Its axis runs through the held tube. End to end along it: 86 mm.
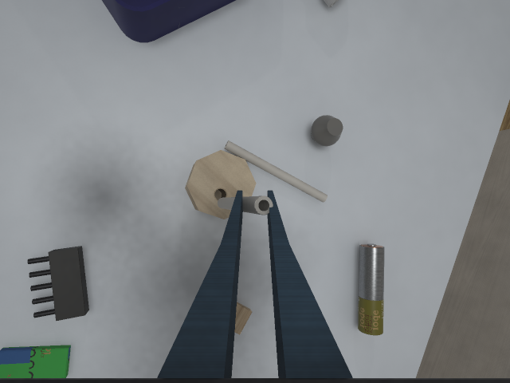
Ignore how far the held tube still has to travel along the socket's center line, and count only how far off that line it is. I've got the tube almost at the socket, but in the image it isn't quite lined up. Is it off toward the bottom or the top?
bottom
